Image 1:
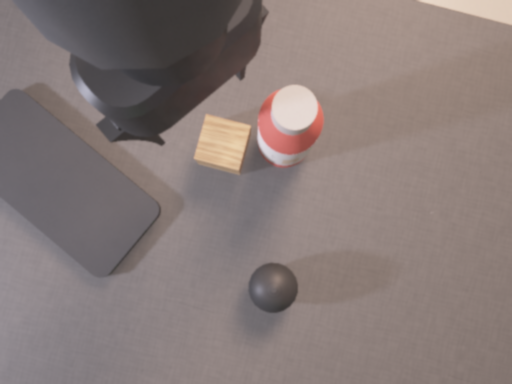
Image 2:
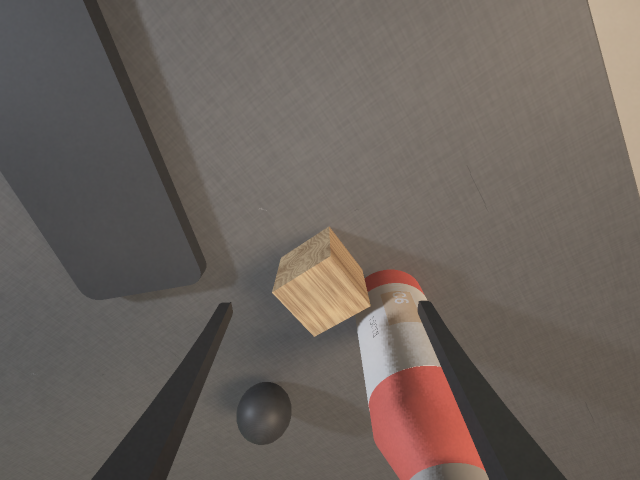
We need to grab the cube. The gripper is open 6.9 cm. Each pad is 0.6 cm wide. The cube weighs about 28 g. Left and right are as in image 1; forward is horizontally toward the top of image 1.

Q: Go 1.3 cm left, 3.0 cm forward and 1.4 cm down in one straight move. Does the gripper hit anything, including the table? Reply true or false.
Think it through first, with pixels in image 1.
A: Path of the gripper's tip: (201, 109) to (185, 73)
Height above the table: 6.9 cm to 5.5 cm
Nothing is in the way.
Answer: false
